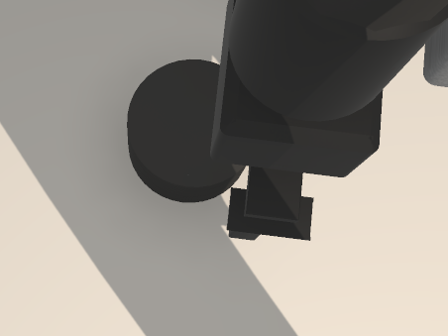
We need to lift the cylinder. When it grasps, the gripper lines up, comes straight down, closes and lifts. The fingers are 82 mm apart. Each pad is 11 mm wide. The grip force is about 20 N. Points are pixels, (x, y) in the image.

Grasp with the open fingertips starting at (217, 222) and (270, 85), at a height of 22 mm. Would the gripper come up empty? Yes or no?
Yes
